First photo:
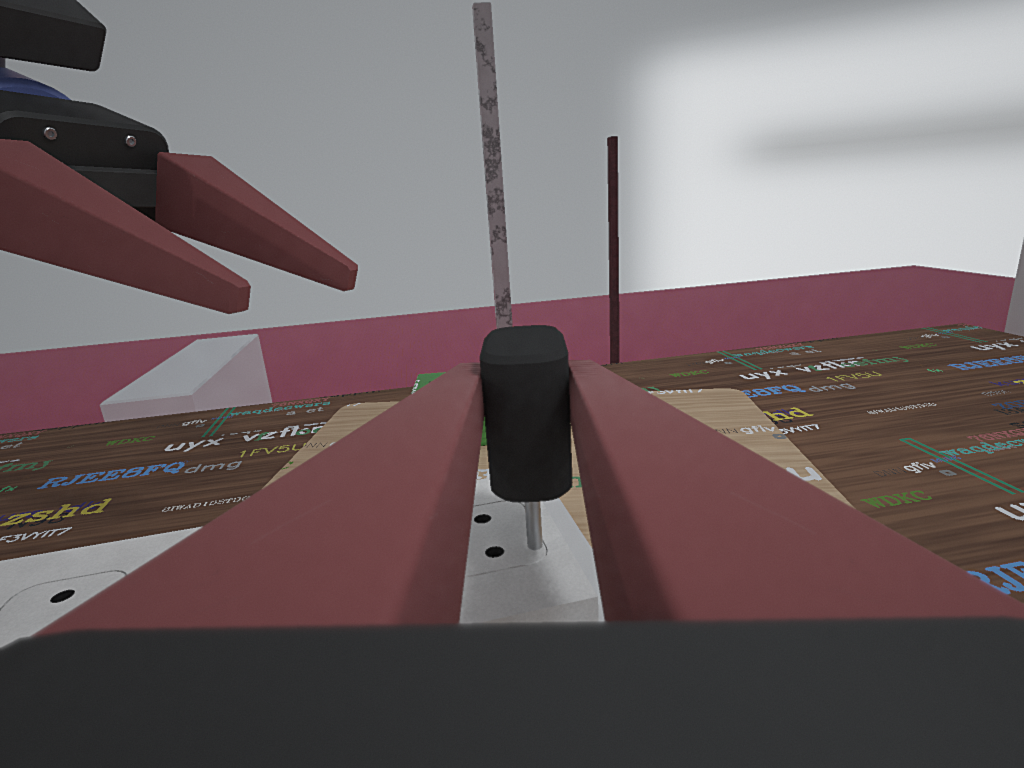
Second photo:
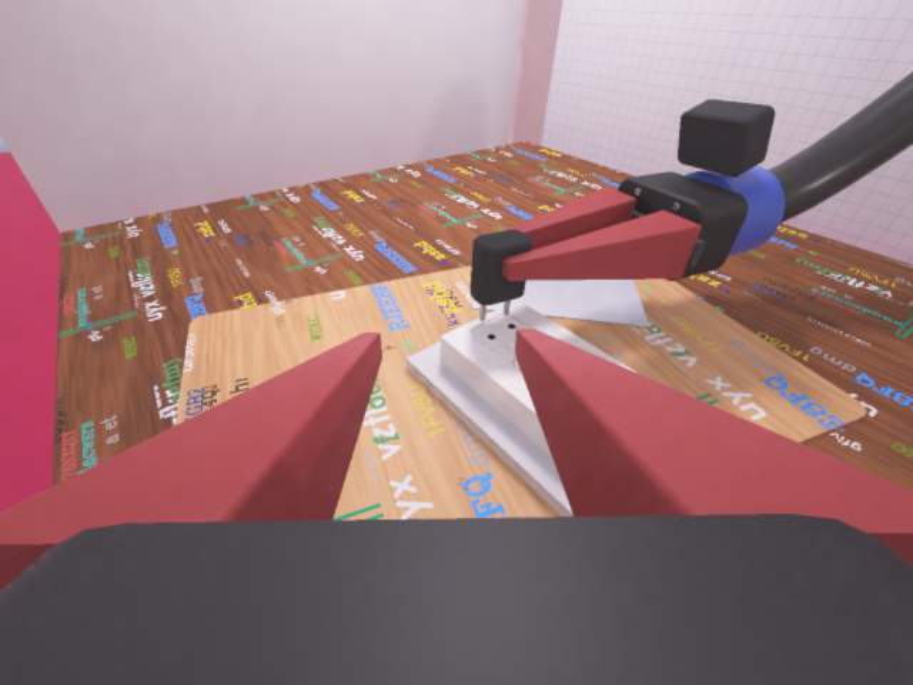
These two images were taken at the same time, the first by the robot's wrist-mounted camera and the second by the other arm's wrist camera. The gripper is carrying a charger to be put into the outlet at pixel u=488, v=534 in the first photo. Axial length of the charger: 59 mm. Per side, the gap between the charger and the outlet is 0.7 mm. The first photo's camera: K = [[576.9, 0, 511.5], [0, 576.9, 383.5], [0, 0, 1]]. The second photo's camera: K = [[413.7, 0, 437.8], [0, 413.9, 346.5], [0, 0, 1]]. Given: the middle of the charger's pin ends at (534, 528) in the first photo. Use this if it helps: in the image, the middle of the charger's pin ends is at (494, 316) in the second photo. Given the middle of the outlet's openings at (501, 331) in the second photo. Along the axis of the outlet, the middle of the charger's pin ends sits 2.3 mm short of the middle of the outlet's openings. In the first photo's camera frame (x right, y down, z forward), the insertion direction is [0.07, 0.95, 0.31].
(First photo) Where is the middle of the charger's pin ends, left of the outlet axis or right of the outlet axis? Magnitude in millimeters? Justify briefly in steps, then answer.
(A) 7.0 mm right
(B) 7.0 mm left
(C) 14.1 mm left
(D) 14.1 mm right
Leading end at (534, 528), outlet at (488, 534)
Gap along the axis ≈ 2.3 mm
Pushed straight in, it lands at (534, 535)
Its miss has a component of 46.4 px right
Scale that way ≈ 3.29 px/mm
Offset = 46.4 / 3.29 = 14.1 mm
So: D
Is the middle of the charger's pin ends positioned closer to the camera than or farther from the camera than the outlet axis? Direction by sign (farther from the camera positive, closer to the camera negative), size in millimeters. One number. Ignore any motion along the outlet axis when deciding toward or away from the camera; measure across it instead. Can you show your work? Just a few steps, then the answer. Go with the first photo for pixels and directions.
The first photo: leading end at (534, 528), outlet at (488, 534)
The second photo: leading end at (494, 316), outlet at (501, 331)
Let g be the gap along the axis, d the offset away from the first photo's camera, and s the offset to the right in the first photo
s ≈ 14.1 mm
In the first photo it looks 0.3 mm out along the axis: 0.84 g + 0.54 d - 0.02 s = 0.3
In the second photo it looks 9.5 mm out along the axis: 0.79 g - 0.37 d + 0.48 s = 9.5
Solving: g = 2.3 mm, d = -2.5 mm
So: -2.5
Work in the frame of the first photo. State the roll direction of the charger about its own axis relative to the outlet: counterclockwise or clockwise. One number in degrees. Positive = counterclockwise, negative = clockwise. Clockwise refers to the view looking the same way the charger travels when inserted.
-14
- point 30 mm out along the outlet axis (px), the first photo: (480, 444)
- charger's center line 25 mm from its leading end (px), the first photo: (529, 453)
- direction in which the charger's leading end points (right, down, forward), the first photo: [0.06, 0.95, 0.31]
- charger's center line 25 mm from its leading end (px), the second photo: (497, 286)
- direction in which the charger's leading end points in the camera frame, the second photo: [-0.01, 0.77, 0.64]
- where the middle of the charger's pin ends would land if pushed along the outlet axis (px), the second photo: (493, 319)
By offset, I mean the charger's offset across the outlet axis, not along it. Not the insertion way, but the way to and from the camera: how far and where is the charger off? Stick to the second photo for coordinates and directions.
12.7 mm too far from the camera
